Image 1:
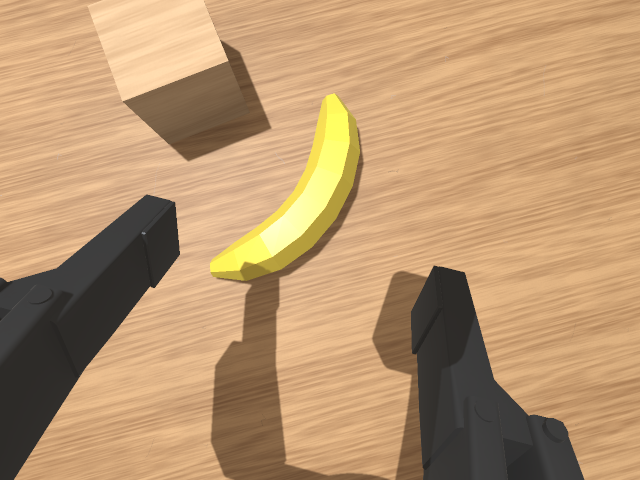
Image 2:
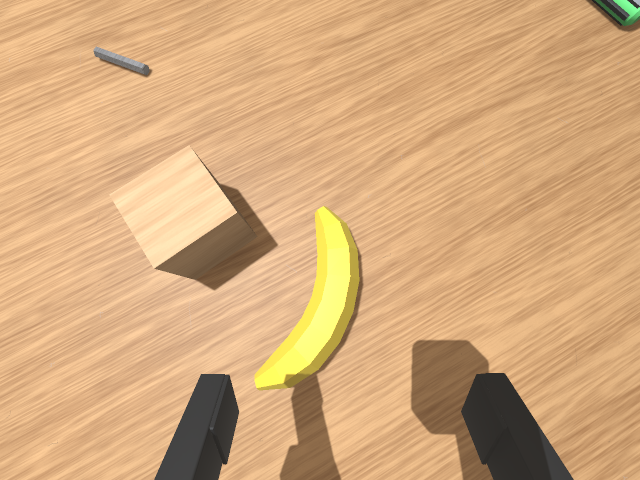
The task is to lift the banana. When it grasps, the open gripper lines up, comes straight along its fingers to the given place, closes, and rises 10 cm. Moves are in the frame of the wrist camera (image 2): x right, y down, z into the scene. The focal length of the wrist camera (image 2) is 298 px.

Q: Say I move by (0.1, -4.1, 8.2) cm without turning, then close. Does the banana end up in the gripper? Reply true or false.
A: true
